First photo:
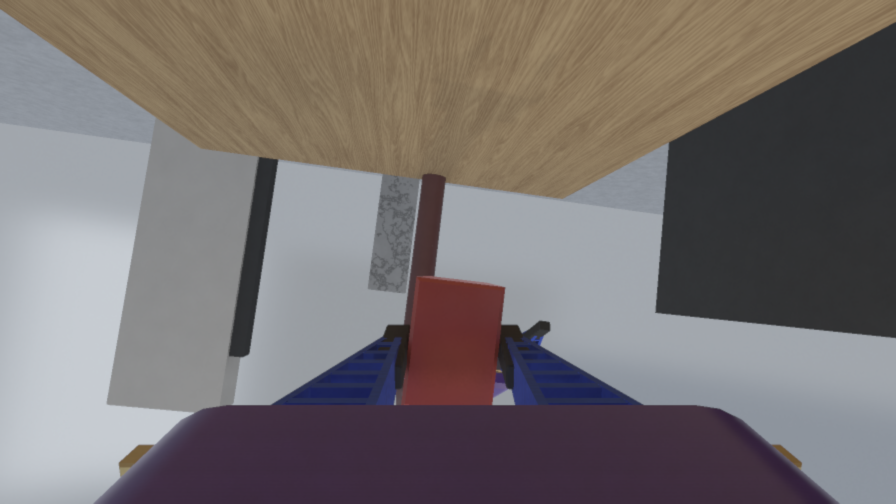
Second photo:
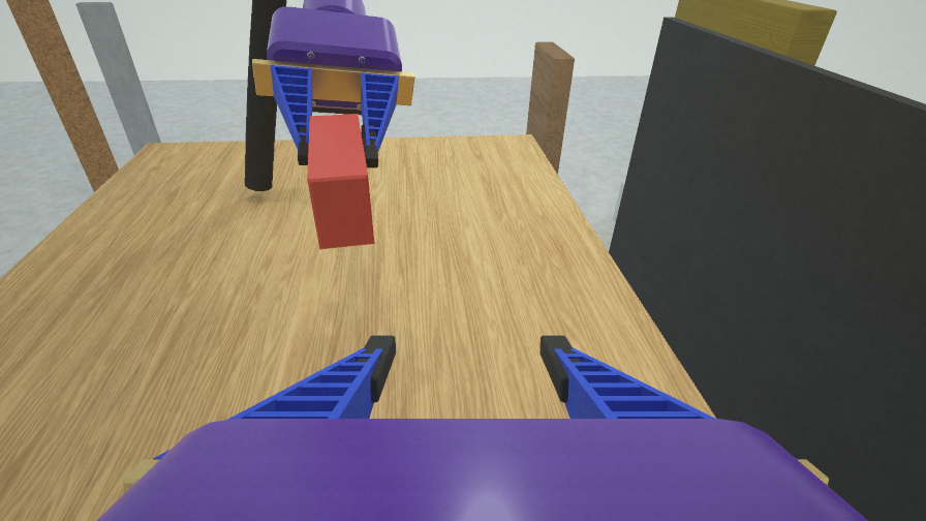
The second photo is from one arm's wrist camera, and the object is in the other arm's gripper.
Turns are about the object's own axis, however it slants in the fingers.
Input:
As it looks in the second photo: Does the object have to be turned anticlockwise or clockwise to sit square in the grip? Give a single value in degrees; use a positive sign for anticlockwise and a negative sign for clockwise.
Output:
-7

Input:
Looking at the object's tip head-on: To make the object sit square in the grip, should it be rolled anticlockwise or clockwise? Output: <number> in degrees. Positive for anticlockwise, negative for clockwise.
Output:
-7
